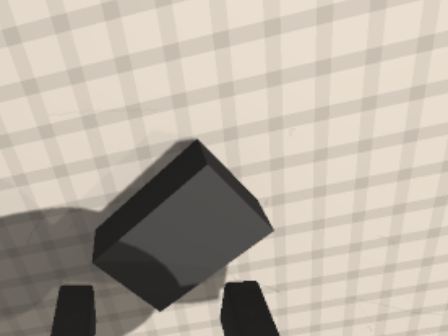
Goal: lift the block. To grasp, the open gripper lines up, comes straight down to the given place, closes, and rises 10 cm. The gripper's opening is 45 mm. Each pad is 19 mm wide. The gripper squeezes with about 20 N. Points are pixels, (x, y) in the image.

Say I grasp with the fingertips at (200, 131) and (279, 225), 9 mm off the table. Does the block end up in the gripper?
Yes
